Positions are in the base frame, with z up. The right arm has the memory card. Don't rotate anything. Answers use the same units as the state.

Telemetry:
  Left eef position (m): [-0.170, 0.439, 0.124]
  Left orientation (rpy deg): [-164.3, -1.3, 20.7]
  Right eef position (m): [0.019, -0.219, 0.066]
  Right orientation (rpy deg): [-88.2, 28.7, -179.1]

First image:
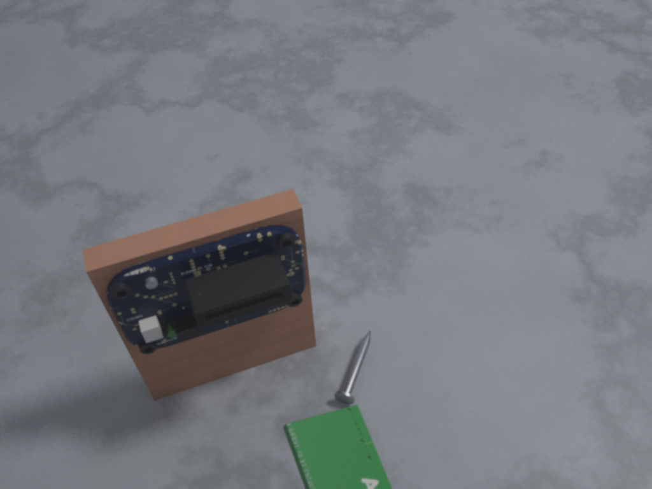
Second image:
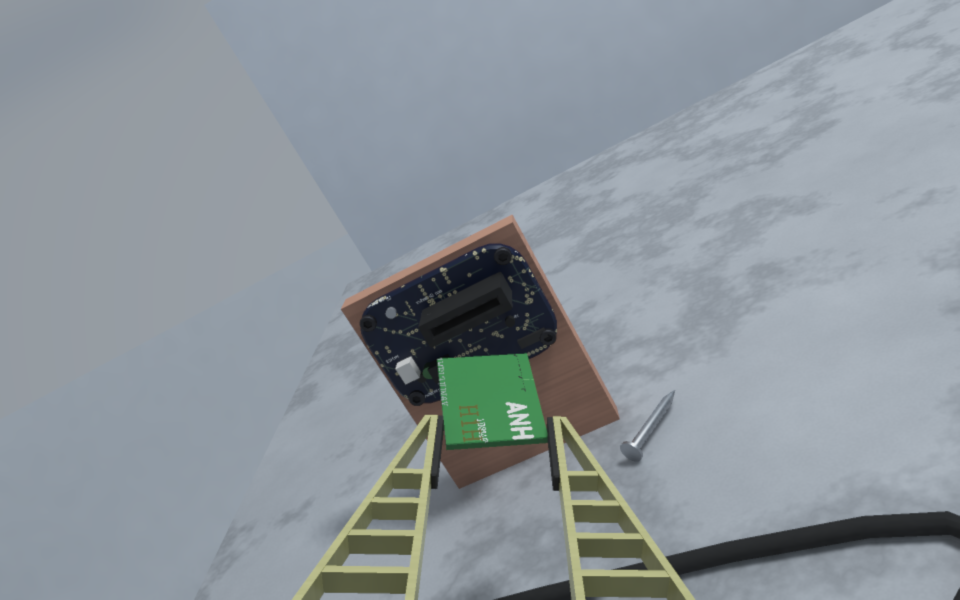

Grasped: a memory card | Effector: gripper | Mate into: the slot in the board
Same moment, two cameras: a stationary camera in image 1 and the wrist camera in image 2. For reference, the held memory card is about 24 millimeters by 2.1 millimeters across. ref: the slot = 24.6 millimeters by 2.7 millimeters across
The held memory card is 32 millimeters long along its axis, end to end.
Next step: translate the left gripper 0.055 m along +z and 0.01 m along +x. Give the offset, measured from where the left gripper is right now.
[0.010, 0.000, 0.055]
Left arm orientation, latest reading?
[-164.3, -1.3, 20.7]
